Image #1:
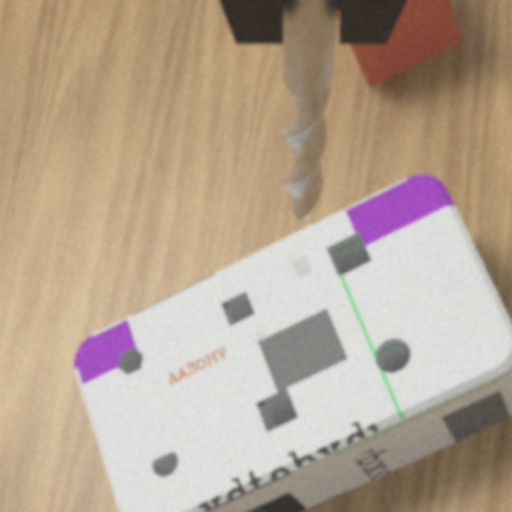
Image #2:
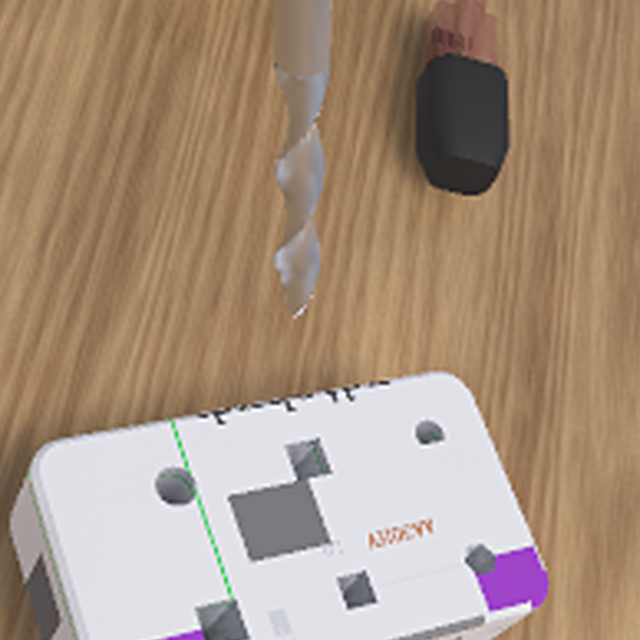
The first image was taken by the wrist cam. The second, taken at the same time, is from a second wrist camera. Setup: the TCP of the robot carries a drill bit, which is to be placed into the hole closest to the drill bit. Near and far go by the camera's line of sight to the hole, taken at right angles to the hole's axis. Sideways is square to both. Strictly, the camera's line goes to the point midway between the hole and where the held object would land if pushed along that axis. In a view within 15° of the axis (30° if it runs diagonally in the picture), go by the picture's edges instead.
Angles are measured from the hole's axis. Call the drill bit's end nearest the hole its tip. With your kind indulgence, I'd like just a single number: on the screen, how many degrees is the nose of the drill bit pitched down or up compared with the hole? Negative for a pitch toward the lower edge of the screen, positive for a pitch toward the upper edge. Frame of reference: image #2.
-8°
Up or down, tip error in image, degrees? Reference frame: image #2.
Down 8°
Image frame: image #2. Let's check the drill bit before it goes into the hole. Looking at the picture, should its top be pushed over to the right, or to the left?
Right
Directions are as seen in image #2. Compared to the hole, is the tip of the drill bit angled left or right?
Right.
